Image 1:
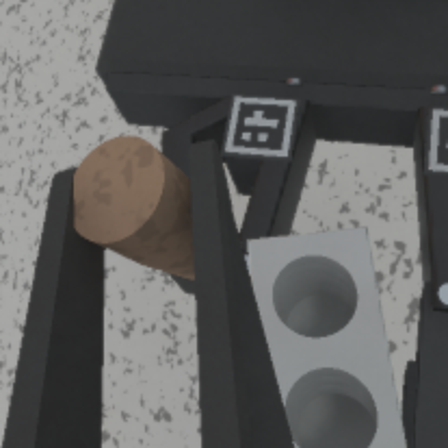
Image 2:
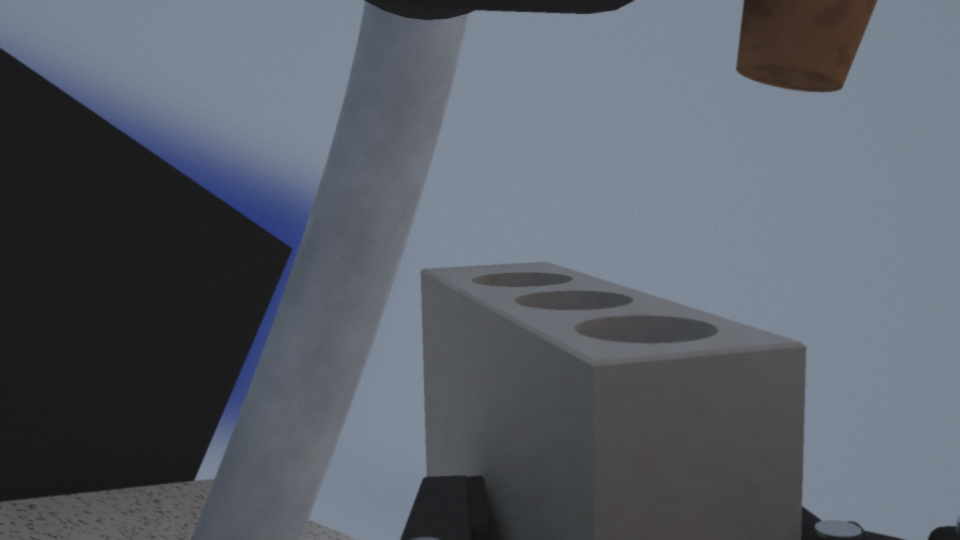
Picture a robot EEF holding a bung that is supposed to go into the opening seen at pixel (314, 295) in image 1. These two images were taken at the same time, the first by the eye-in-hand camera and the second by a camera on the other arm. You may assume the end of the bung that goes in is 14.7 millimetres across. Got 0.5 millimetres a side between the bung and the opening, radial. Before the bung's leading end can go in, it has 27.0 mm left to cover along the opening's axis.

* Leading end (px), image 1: (199,245)
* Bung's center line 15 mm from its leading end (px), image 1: (153,214)
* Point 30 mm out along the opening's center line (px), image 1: (300,238)
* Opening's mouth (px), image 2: (645,328)
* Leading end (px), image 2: (788,78)
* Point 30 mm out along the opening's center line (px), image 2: (646,50)
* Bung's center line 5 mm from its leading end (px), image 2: (799,33)
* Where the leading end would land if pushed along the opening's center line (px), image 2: (782,320)
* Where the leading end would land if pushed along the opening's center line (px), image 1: (228,293)
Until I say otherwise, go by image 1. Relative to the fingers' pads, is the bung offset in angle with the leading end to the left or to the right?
Right
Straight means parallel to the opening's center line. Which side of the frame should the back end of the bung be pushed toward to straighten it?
Right
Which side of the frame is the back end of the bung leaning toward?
Left
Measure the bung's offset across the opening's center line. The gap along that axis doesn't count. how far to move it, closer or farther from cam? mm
closer, 6.5 mm
